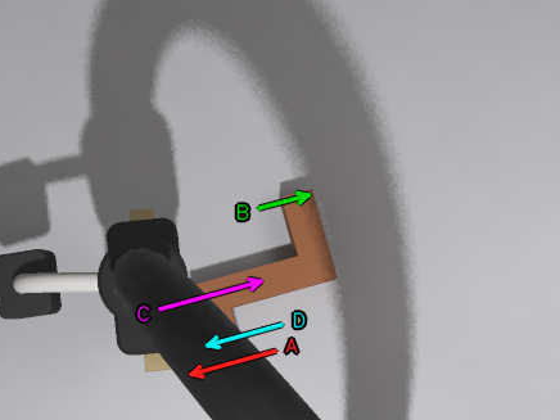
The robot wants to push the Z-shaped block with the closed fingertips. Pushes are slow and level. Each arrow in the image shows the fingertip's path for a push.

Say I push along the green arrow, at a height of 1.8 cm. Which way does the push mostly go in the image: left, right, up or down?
right

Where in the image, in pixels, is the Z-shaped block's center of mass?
(263, 282)

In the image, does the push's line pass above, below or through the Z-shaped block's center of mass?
Above it

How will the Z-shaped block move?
It slides, and turns clockwise by about 15° (seen from above).
